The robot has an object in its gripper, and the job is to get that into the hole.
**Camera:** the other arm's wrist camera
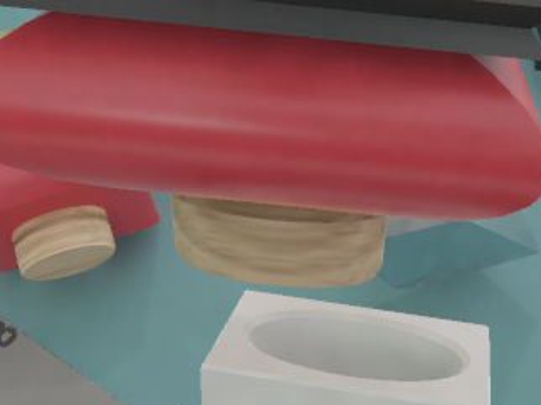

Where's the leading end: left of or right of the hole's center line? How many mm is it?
Left, 8 mm
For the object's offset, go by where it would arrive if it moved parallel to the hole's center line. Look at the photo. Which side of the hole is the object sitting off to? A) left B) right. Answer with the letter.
A
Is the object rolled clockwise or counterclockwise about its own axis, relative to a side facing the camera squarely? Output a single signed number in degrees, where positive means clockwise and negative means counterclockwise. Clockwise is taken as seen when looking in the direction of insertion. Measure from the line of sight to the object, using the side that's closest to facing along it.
8.2
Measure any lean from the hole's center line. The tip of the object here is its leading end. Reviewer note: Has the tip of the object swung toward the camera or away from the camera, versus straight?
The tip has swung 5.1° away from the camera.
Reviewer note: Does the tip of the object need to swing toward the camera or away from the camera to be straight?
The tip needs to swing 5.1° toward the camera.
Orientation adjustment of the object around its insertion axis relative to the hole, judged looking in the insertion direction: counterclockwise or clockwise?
clockwise
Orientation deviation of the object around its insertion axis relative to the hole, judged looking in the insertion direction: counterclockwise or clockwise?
counterclockwise
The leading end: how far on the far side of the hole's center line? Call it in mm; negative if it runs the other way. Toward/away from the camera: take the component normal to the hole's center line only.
0
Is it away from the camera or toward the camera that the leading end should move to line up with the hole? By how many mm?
0 mm
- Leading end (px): (278, 263)
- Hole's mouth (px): (356, 343)
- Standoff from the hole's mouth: 8 mm
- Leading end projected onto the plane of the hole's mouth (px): (276, 336)
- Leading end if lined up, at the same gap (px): (363, 271)
